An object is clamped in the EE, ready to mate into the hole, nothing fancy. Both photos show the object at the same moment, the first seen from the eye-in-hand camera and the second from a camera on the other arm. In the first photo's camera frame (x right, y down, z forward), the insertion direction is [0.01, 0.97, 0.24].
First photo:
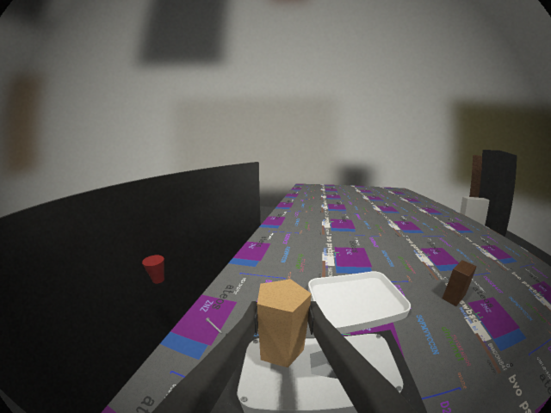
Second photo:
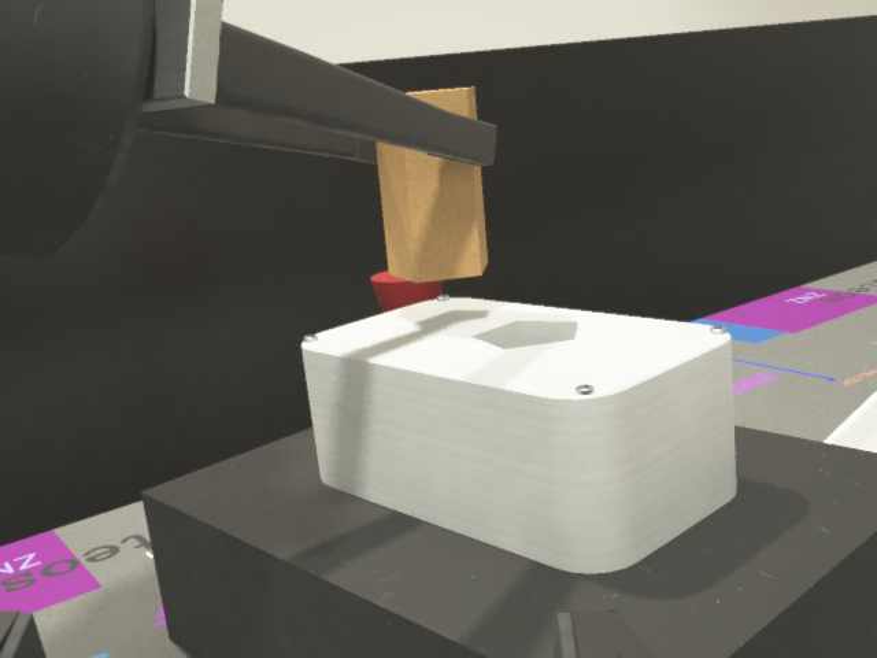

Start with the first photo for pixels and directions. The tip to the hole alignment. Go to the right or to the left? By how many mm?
33.4 mm right

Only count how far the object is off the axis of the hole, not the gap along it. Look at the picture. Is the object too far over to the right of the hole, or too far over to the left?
left

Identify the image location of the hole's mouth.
[328, 362]

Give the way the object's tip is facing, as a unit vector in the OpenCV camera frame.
[-0.01, 0.97, 0.23]

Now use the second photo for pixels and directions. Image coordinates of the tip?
[441, 271]

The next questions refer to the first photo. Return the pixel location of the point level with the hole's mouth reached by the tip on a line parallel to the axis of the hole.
[280, 361]

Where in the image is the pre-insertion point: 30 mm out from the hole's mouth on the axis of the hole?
[335, 337]

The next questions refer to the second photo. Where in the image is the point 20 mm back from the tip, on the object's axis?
[435, 201]

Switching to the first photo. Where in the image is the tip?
[280, 350]

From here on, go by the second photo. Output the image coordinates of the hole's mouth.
[528, 333]

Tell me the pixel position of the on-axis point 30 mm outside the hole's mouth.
[518, 220]

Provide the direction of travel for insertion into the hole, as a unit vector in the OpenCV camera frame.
[0.11, 0.97, 0.24]

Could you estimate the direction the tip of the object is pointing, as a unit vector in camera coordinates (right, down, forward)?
[0.09, 0.97, 0.25]

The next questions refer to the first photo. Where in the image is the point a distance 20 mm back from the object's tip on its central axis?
[281, 331]

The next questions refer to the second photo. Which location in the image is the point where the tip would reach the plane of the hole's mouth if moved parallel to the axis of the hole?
[446, 319]
